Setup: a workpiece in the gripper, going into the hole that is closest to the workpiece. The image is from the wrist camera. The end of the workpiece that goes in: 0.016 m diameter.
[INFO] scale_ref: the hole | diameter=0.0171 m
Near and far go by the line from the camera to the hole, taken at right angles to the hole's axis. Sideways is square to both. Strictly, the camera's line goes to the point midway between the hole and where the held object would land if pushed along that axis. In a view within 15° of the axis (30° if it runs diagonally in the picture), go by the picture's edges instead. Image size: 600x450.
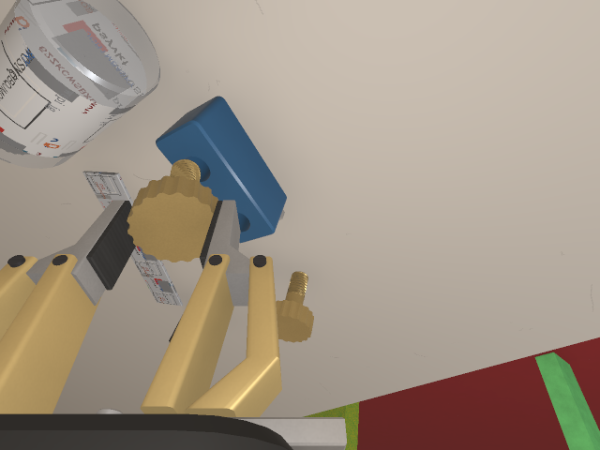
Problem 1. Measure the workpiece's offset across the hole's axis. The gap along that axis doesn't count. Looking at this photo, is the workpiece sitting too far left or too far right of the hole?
It's sitting too far left.
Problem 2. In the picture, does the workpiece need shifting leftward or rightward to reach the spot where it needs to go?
It needs shifting rightward.
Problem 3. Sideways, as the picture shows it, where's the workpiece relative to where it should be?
Too far left
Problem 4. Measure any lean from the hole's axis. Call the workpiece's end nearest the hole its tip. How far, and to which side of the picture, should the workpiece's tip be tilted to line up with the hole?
13° to the right
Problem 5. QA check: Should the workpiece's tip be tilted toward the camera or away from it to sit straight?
The tip should be tilted 18° toward the camera.
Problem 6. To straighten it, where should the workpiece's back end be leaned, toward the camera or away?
It should be leaned away from the camera.
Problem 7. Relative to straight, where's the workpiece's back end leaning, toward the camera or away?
It's leaning toward the camera.
